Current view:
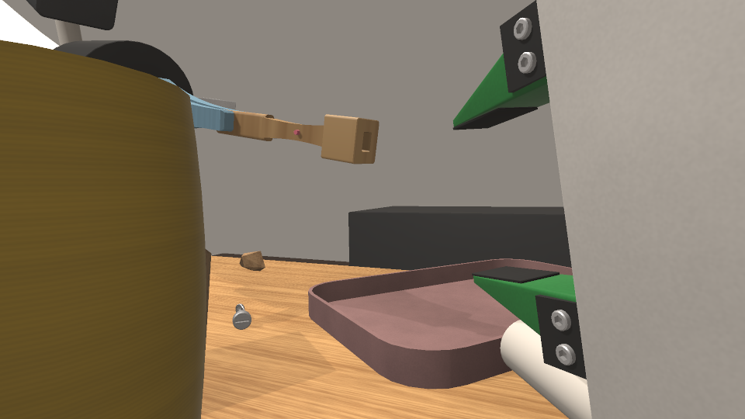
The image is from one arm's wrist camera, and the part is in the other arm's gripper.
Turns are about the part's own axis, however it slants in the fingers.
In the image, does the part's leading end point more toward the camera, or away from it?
toward
